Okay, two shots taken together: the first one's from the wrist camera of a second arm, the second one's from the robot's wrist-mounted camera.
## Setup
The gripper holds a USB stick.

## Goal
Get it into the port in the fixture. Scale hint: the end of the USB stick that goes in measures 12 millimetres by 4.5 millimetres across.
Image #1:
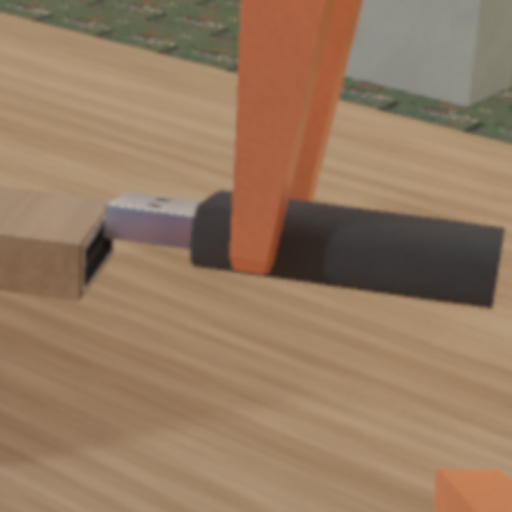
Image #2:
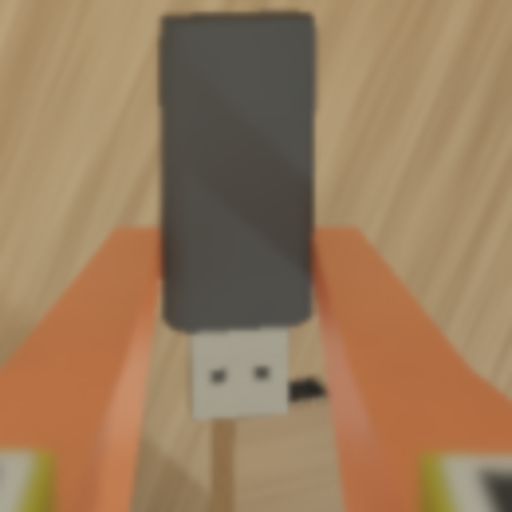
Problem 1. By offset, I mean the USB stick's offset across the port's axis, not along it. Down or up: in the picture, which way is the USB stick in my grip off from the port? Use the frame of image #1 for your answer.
up

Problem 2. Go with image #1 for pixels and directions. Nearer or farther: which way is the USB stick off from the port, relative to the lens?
Farther

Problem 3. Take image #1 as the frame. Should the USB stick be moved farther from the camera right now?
No

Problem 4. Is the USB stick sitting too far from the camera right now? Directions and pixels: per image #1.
Yes
